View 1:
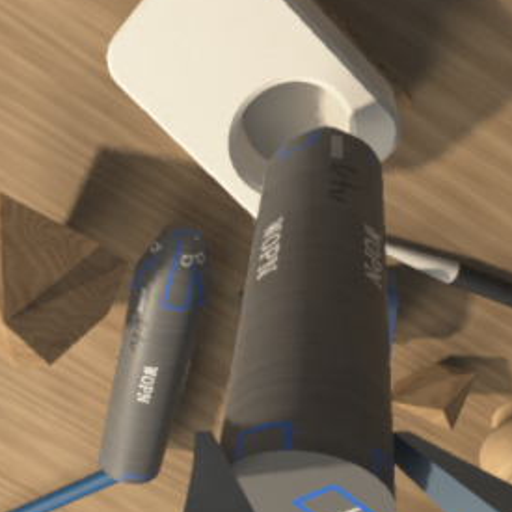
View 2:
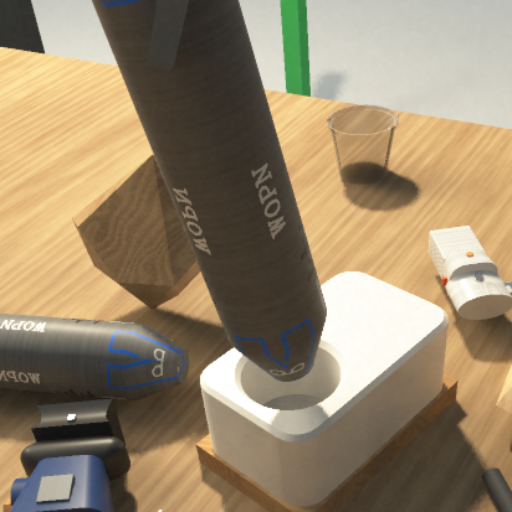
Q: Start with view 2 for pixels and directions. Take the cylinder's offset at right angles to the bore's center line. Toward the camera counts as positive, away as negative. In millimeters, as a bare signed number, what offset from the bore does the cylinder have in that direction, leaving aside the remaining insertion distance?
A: 10
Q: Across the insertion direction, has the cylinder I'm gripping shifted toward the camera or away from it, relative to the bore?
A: It has shifted toward the camera.
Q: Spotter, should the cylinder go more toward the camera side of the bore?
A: No
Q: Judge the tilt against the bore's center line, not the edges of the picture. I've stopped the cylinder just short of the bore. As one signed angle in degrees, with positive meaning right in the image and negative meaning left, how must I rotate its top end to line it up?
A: 11°
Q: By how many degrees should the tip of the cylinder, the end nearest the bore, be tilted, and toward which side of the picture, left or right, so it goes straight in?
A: 11° to the left
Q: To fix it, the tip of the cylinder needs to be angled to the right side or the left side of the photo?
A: It needs to be angled to the left side.
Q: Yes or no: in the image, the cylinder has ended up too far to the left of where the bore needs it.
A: No
